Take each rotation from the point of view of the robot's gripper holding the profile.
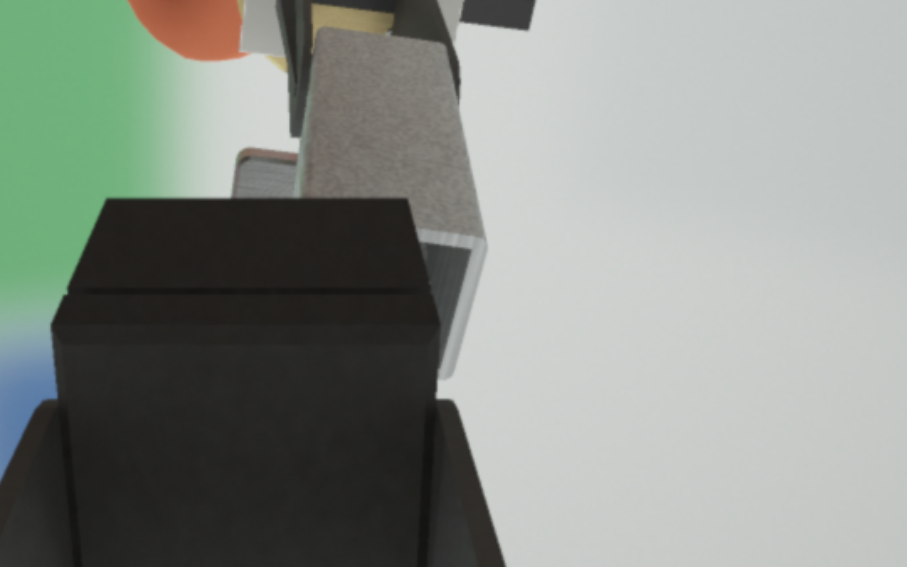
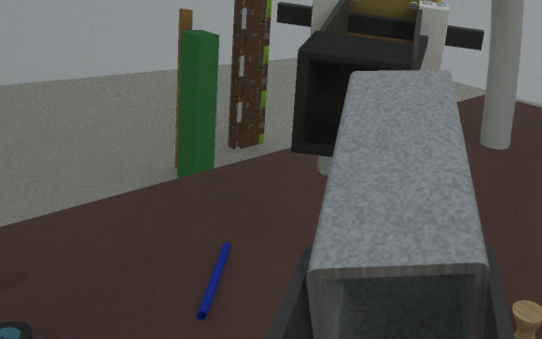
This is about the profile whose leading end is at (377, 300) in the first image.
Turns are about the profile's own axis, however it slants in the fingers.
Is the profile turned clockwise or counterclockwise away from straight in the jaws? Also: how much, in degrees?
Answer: clockwise, 0.2°
